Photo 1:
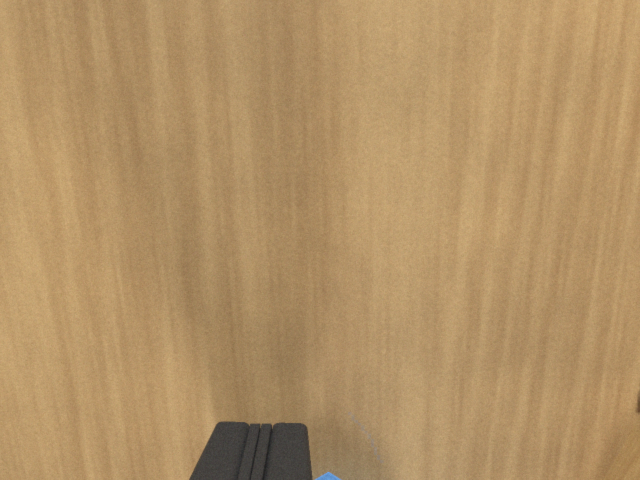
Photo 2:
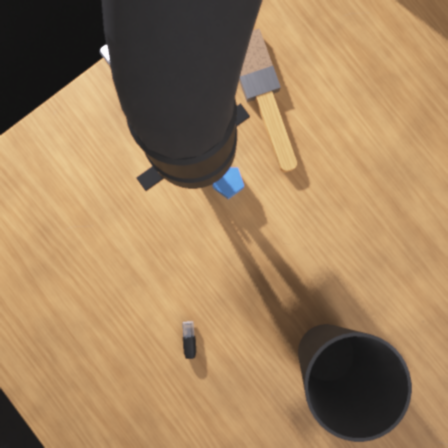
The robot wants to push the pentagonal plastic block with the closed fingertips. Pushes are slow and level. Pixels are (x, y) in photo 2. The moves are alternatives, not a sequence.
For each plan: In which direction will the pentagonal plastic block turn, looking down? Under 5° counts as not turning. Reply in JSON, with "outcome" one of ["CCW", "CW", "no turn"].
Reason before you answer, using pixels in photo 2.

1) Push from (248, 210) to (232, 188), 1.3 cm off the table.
Center of mass: (228, 182)
The line of the push goes through the center of mass.
That leaves almost no lever to turn it.
Answer: {"outcome": "no turn"}

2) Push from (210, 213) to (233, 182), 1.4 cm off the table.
Center of mass: (228, 182)
Looking along the push, its line passes 0.5 cm right of the center of mass.
Pushing on the right turns it counterclockwise.
Answer: {"outcome": "CCW"}
